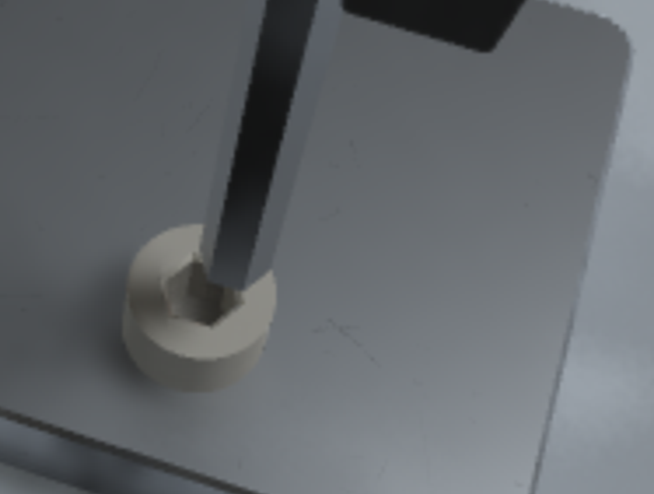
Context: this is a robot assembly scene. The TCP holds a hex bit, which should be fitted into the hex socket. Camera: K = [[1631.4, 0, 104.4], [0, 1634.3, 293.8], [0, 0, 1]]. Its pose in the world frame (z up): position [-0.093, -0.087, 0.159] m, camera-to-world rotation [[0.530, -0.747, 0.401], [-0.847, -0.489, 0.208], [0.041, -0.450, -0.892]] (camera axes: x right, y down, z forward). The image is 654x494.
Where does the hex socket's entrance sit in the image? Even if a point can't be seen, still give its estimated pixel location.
(201, 290)
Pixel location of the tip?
(233, 261)
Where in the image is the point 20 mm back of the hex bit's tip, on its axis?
(262, 141)
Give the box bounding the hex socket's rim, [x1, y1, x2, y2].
[166, 258, 236, 322]
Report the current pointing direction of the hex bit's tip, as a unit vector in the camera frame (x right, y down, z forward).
[-0.04, 0.45, 0.89]
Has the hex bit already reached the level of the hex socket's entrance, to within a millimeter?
no
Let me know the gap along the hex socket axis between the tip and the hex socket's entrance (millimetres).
10.0 mm
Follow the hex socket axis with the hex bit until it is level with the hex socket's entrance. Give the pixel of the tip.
(222, 311)
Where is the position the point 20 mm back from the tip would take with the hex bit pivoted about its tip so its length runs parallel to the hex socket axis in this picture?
(262, 141)
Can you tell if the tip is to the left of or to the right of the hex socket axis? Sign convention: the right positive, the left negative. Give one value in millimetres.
2.3
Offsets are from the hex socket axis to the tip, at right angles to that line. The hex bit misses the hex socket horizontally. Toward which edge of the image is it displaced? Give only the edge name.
right
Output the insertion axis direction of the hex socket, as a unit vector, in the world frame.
[0.00, 0.00, -1.00]
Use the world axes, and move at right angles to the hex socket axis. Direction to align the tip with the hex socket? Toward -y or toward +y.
+y
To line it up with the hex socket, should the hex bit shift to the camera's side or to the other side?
the other side
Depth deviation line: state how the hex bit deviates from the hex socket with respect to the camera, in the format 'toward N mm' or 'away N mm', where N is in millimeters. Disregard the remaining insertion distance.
toward 1.7 mm
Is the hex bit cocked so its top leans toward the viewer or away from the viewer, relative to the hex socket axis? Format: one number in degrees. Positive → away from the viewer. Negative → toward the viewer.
0
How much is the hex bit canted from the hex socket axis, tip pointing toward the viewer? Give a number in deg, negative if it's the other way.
0
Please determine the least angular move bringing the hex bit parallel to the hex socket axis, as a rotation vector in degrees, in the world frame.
[0, 0, 0]
